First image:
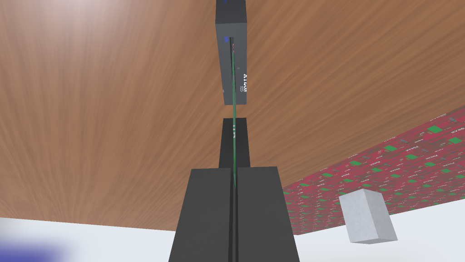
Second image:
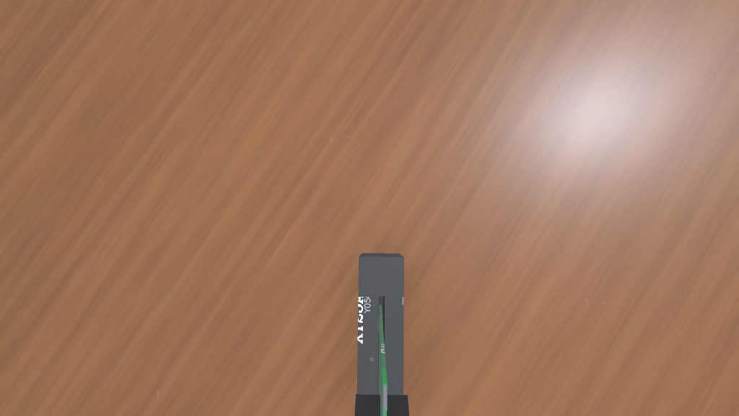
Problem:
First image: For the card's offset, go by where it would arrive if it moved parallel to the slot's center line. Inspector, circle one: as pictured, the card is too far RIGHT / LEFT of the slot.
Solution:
Right
